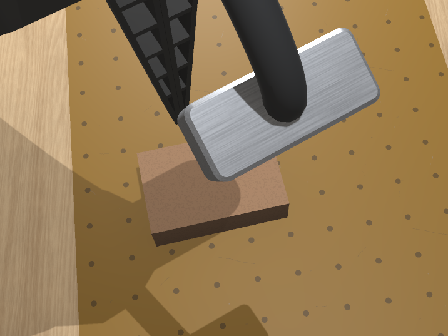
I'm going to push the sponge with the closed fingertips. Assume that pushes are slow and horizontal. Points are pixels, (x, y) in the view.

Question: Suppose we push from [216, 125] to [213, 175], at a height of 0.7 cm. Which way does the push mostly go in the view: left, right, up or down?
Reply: down

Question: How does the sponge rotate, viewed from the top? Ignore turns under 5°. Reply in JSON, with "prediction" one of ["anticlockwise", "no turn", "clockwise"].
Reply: {"prediction": "no turn"}
